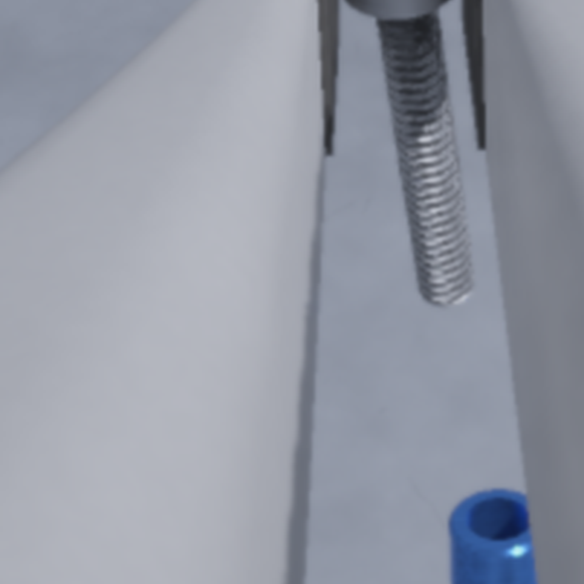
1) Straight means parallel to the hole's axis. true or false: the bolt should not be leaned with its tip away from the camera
true
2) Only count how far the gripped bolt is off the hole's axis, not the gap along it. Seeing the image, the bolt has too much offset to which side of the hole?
The left
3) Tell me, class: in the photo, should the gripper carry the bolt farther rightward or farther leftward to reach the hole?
It should carry it farther rightward.
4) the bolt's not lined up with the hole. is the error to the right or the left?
to the left
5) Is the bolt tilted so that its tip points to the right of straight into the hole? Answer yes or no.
yes
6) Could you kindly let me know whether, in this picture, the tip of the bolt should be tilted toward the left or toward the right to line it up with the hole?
The tip should be tilted toward the left.
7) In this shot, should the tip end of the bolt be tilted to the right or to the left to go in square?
It should be tilted to the left.
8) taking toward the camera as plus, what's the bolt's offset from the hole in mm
-7.0 mm
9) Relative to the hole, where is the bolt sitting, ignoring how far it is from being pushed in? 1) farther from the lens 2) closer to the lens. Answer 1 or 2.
1
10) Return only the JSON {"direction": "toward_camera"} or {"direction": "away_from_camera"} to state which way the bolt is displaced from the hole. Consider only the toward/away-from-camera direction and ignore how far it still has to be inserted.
{"direction": "away_from_camera"}
